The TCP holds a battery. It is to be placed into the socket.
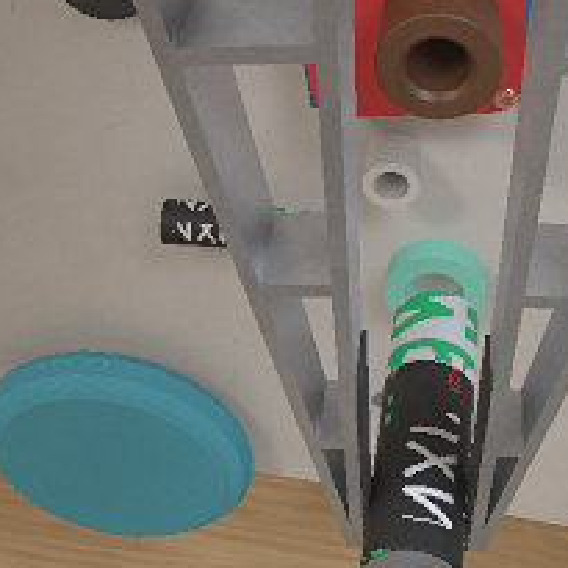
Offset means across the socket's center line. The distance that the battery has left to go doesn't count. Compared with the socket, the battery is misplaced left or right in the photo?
Right
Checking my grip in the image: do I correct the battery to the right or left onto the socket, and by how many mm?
Left, 1.8 mm
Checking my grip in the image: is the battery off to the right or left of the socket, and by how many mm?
Right, 1.8 mm
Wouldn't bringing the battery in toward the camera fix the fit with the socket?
Yes
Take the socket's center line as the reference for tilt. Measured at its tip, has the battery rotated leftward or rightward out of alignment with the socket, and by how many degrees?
Rightward, 2.5°
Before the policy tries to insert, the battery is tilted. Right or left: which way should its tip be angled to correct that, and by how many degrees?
Left, 2.5 degrees
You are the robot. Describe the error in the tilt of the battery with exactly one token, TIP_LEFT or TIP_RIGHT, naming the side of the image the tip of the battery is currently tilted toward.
TIP_RIGHT
